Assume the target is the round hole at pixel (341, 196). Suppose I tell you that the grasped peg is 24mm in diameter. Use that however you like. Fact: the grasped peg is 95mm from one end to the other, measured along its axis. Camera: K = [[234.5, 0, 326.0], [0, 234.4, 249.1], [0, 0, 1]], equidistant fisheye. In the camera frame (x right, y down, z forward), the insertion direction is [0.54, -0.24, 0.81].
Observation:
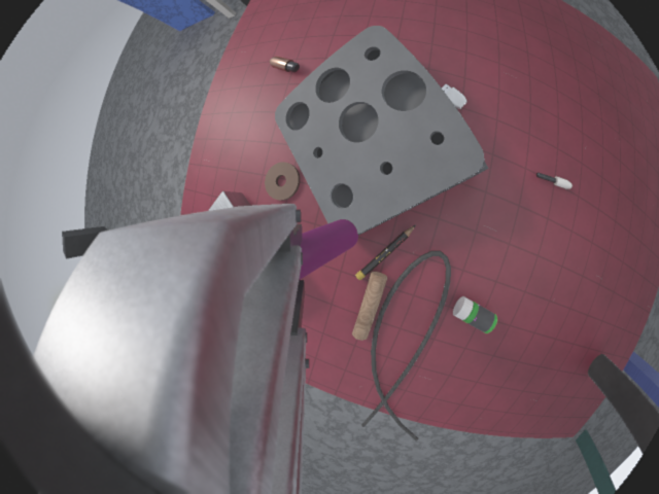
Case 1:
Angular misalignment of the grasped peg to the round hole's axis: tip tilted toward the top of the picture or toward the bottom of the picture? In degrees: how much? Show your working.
Tip at (345, 233)
50 mm back along its center line: (306, 252)
If it were straight, that would be at (306, 249)
The difference has a component of 3.6 px toward the bottom of the picture
At about 1.63 px/mm, that's 3.6 / 1.63 = 2.2 mm
Its tail end leans asin(2.2 / 50) = 3° that way, so its tip points toward the top of the picture
Answer: 3° up
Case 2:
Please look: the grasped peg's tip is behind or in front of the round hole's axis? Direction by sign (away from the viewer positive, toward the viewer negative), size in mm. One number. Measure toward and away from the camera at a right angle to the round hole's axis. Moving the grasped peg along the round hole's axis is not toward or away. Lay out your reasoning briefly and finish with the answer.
Tip at (345, 233), round hole at (341, 196)
Gap along the axis ≈ 49.6 mm
Pushed straight in, it lands at (369, 224)
Its miss has a component of 21.1 px toward the viewer
Scale that way ≈ 0.91 px/mm
Offset = 21.1 / 0.91 = 23.2 mm
Answer: -23.2
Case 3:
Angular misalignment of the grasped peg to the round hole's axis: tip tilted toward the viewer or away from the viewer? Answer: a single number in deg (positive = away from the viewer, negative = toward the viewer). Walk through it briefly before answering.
Tip at (345, 233)
50 mm back along its center line: (306, 252)
If it were straight, that would be at (306, 249)
The difference has a component of 1.0 px away from the viewer
At about 1.25 px/mm, that's 1.0 / 1.25 = 0.8 mm
Its tail end leans asin(0.8 / 50) = 1° that way, so its tip points toward the viewer
Answer: -1
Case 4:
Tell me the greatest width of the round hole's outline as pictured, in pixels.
25
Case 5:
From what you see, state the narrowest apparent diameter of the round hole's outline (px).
21
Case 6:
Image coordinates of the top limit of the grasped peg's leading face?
(342, 221)
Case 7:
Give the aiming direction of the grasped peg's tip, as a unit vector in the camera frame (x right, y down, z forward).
[0.54, -0.29, 0.79]
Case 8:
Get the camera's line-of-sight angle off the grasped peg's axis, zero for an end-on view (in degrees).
32
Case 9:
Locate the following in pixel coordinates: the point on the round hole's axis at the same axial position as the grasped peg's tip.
(312, 199)
